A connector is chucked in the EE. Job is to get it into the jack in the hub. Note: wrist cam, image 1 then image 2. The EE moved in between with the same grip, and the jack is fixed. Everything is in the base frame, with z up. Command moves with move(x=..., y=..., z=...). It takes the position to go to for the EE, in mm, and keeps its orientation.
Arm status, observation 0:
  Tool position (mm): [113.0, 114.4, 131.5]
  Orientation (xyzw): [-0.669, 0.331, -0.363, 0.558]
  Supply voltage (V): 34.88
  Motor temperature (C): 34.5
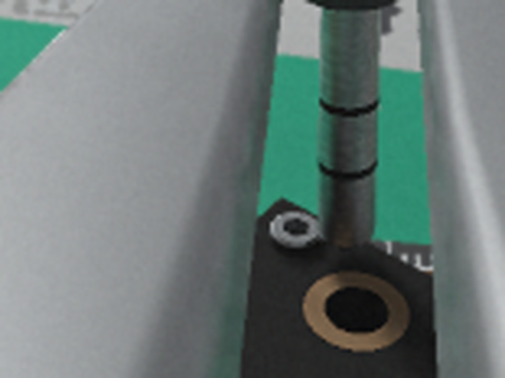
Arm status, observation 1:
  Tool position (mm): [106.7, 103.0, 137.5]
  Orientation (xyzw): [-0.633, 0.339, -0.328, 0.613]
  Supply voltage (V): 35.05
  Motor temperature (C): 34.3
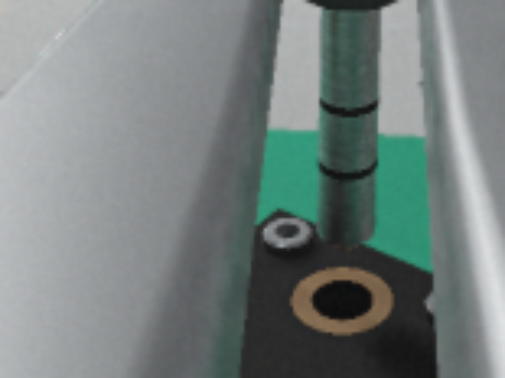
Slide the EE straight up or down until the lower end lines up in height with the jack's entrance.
move(x=106.7, y=103.0, z=129.4)
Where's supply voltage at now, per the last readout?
35.05 V
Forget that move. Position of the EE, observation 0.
[113.0, 114.4, 131.5]
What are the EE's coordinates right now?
[106.7, 103.0, 137.5]
